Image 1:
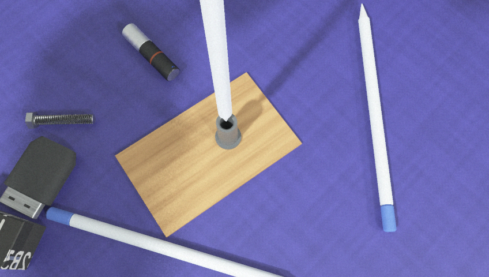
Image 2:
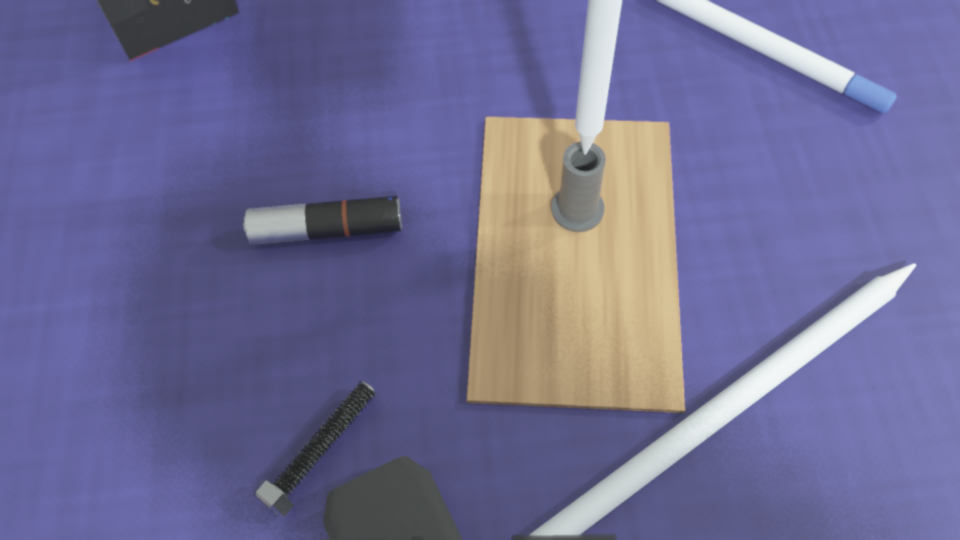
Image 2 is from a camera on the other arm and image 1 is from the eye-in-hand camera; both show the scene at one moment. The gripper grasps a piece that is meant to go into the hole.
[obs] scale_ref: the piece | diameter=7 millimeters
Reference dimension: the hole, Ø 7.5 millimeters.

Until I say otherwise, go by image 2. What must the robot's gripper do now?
It's lined up and straight, so guide it straight in.
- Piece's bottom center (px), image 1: (226, 120)
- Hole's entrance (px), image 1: (226, 122)
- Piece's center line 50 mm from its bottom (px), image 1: (221, 78)
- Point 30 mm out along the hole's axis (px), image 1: (223, 99)
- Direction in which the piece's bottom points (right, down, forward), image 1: [0.00, 0.31, 0.95]
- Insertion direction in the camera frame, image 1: [0.00, 0.31, 0.95]
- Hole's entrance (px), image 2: (584, 158)
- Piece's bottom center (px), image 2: (585, 153)
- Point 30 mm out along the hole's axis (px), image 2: (594, 84)
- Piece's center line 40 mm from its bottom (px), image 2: (598, 48)
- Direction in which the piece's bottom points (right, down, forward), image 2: [0.03, 0.48, 0.87]
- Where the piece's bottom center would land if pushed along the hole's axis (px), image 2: (584, 158)
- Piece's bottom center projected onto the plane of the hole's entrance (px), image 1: (226, 122)
